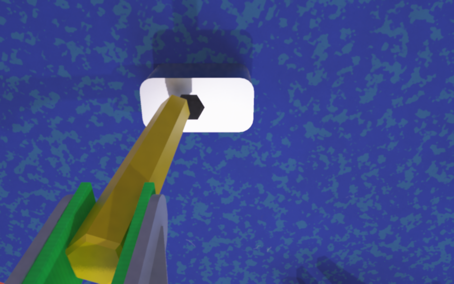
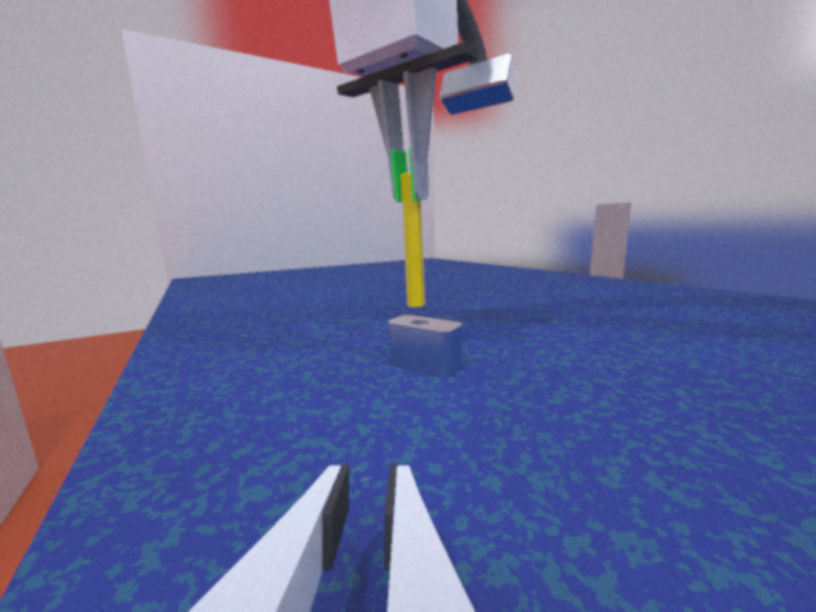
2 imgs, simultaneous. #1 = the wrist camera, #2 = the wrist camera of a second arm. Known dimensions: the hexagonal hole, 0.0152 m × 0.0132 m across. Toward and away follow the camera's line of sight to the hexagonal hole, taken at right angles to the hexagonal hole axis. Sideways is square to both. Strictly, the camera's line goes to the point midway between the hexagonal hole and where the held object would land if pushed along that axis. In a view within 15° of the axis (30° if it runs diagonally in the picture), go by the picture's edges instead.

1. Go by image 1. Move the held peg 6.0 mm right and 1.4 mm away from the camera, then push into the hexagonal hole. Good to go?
No. Turn the held peg 20° counterclockwise, as seen from its back end. Then make that move, and push it straight in.
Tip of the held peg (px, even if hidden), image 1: (175, 108)
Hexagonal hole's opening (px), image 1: (189, 107)
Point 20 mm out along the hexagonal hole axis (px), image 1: (185, 121)
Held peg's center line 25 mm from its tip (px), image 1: (165, 128)
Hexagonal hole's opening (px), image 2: (419, 322)
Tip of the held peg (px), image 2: (416, 305)
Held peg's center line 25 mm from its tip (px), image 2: (414, 273)
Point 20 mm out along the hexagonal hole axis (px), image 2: (419, 296)
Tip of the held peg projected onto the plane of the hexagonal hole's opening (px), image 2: (416, 320)
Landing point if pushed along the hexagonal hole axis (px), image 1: (179, 100)
